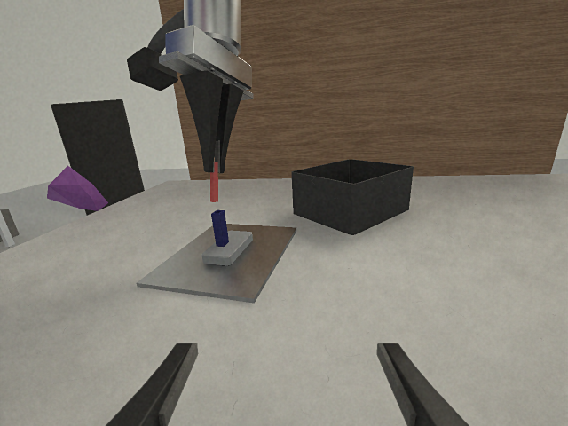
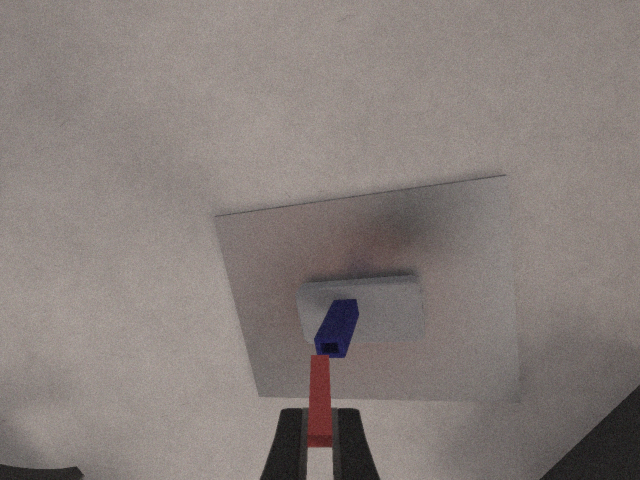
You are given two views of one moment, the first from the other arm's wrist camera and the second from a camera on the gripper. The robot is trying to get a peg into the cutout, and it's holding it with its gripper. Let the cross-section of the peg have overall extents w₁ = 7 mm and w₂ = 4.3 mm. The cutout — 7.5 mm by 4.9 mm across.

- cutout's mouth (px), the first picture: (217, 211)
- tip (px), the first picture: (214, 202)
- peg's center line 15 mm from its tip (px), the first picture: (214, 187)
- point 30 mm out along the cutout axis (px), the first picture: (213, 184)
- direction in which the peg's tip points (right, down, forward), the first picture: [-0.02, 0.99, 0.11]
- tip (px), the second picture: (319, 359)
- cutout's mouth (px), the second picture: (329, 348)
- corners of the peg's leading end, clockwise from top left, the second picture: (311, 354), (328, 354), (328, 364), (311, 364)
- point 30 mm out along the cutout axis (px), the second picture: (309, 396)
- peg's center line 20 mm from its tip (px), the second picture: (319, 392)
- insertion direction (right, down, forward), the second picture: [0.26, -0.28, 0.92]
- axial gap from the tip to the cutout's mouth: 11 mm
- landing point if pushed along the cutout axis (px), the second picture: (326, 344)
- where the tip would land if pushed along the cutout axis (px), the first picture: (215, 212)

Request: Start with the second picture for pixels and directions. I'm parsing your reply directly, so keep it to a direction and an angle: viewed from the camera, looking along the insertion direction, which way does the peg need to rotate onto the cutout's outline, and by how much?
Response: counterclockwise 10°

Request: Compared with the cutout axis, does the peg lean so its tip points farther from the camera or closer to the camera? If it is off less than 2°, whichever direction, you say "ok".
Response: farther

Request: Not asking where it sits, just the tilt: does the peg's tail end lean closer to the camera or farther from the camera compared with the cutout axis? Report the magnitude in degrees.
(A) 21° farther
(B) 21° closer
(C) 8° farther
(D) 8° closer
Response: D

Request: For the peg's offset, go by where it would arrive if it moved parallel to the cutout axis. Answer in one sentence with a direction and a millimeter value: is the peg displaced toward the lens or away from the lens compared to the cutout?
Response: It is displaced 1 mm toward the lens.

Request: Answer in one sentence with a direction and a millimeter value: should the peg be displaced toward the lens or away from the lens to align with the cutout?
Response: It should be displaced 1 mm away from the lens.

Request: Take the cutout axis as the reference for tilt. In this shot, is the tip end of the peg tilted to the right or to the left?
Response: It's tilted to the left.

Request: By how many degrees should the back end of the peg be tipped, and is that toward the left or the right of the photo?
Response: 13°, toward the left.
